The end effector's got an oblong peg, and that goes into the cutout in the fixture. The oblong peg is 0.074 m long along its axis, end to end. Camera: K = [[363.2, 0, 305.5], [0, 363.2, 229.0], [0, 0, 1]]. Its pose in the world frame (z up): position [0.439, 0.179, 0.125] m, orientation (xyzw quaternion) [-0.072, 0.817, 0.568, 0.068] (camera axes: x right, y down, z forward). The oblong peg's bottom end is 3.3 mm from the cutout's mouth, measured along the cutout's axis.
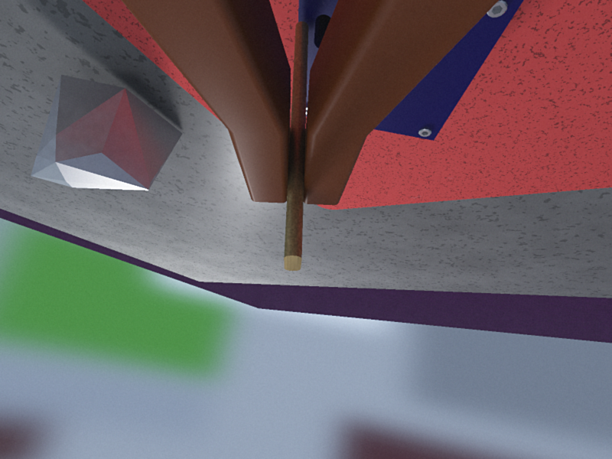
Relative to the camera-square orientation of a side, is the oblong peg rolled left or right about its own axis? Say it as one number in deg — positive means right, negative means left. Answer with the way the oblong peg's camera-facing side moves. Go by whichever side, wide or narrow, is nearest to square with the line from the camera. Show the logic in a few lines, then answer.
Across its leading end, its midline runs from (295, 37) to (307, 38)
Square to the camera, that would run from (295, 37) to (307, 38)
So it's rolled about 0°
Answer: 0

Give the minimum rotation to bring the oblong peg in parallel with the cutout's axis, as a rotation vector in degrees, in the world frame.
[-3, 10, 0]

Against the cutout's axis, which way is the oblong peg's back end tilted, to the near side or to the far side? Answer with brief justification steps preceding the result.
If it were straight, the oblong peg would be seen about 43° from end-on
It's seen about 39° from end-on
Its back end leans 43 - 39 = 4° to the near side, so its leading end points to the far side
Answer: Near side

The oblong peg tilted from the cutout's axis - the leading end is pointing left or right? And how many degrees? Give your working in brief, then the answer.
Leading end at (301, 37)
50 mm back along its center line: (296, 173)
If it were straight, that would be at (264, 175)
The difference has a component of 30.0 px right
At about 3.83 px/mm, that's 30.0 / 3.83 = 7.8 mm
Its back end leans asin(7.8 / 50) = 9° that way, so its leading end points left
Answer: Left, 9 degrees

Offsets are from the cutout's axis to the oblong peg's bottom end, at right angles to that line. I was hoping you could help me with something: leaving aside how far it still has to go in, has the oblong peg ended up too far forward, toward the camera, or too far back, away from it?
back

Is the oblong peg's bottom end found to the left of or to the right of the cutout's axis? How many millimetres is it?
Left, 6.2 mm

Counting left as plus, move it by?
-6.2 mm

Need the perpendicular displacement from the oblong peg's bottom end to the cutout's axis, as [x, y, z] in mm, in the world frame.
[-6.3, -0.3, 0.0]
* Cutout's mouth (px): (323, 32)
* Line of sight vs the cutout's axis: 42 degrees
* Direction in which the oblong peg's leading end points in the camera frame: [0.02, -0.92, 0.40]
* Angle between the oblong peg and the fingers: 90 degrees
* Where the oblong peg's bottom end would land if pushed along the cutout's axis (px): (303, 30)
